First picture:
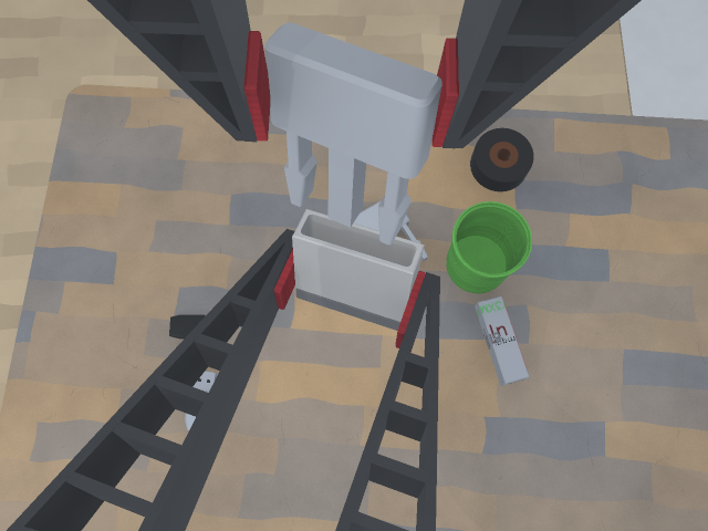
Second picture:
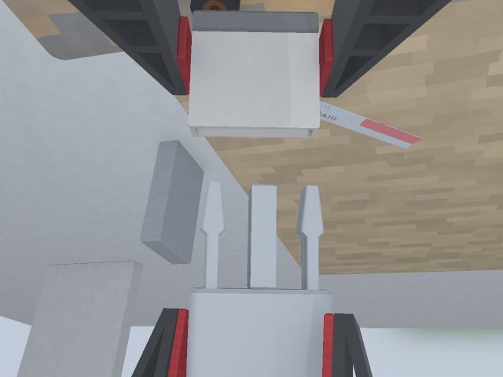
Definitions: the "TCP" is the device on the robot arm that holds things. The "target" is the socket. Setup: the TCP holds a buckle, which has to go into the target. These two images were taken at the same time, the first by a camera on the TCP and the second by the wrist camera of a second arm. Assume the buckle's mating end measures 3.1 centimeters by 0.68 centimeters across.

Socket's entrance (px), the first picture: [358, 239]
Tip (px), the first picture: [345, 214]
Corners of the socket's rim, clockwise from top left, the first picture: [309, 213], [417, 246], [409, 267], [299, 233]
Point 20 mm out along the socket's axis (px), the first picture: [361, 192]
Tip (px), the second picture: [262, 186]
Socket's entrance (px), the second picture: [253, 132]
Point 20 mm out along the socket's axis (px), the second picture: [252, 204]
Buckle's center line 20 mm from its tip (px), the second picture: [261, 264]
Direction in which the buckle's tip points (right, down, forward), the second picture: [0.02, -0.98, 0.18]
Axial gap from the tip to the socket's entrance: 16 mm
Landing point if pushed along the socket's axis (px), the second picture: [263, 127]
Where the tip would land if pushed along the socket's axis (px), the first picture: [344, 250]
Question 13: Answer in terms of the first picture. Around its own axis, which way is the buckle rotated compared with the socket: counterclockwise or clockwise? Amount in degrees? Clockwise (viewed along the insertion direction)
7.4 degrees clockwise
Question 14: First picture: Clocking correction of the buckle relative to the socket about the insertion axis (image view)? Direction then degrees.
CCW 7.4 deg
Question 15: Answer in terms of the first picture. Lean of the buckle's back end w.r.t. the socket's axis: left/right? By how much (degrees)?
0.0 degrees
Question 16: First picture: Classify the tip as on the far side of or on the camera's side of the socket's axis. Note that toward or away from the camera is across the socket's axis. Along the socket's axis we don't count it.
Camera's side
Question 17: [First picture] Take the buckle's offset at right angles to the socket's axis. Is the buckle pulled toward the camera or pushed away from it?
pulled
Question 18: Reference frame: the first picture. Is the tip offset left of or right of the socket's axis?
Left
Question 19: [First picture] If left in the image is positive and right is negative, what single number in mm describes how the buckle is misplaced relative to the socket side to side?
+4 mm
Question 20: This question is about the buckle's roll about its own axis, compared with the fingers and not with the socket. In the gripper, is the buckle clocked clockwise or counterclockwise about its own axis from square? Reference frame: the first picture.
Clockwise
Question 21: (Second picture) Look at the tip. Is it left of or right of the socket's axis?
Right
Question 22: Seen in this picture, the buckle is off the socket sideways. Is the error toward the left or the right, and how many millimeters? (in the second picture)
Toward the right, 2 mm
